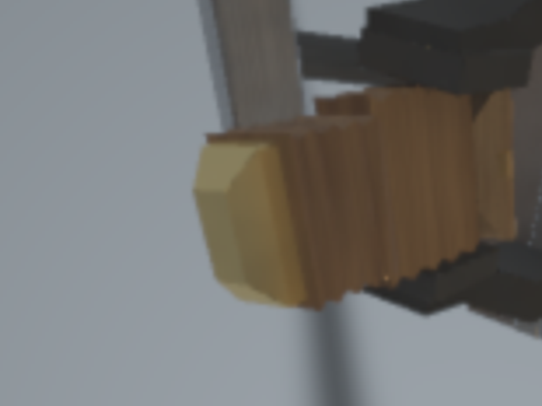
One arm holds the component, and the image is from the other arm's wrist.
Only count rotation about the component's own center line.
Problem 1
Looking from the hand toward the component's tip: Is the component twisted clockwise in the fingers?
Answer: Yes
